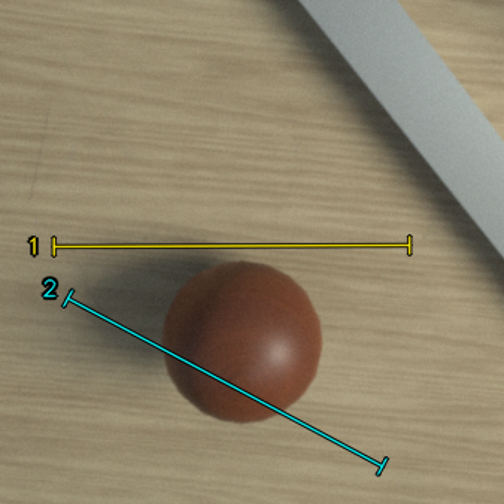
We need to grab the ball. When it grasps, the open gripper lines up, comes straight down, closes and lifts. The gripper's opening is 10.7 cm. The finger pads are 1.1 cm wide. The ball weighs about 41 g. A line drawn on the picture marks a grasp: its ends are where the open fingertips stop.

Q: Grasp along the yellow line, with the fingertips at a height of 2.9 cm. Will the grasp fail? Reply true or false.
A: true
